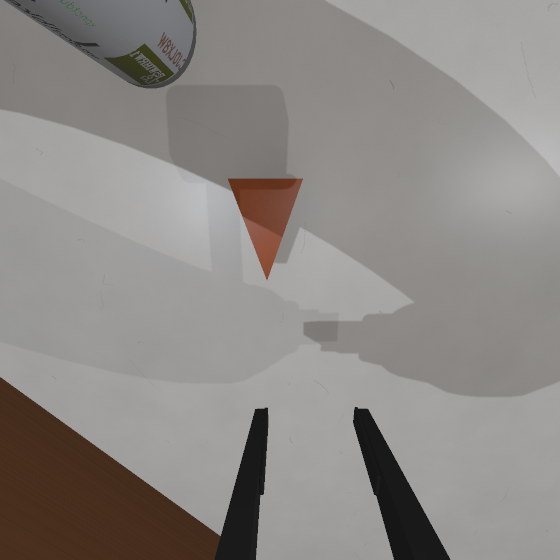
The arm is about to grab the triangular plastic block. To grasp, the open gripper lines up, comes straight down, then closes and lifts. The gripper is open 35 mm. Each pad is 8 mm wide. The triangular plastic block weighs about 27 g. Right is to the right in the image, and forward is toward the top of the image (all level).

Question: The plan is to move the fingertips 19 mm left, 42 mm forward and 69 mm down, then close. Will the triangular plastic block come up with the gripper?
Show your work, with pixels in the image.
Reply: Open fingertips: [243, 269] and [300, 268]
Their height above the table: 11 mm
Way in: clear.
The fingers overlap it by 24 mm from their tips.
Width at the pads: 1 mm
Once gripped, the pads press on it about 20° from head-on.
Weight: about 27 g
Center of mass: [267, 212], 32 mm horizontally from the middle of where it's gripped
The pads can hold that.
Answer: Yes.

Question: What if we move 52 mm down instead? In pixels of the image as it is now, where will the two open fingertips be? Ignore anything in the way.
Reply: [273, 344] and [331, 343]

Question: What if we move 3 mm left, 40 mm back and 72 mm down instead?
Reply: [271, 377] and [319, 376]

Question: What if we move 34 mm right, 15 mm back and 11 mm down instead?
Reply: [342, 421] and [418, 421]

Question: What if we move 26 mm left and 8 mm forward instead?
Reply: [203, 399] and [290, 398]

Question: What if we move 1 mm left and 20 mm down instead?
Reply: [269, 381] and [341, 380]

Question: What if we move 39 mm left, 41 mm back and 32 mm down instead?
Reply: [204, 425] and [264, 425]

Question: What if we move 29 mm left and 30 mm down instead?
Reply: [216, 367] and [283, 366]

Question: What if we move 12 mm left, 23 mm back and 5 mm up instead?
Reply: [241, 466] and [323, 466]
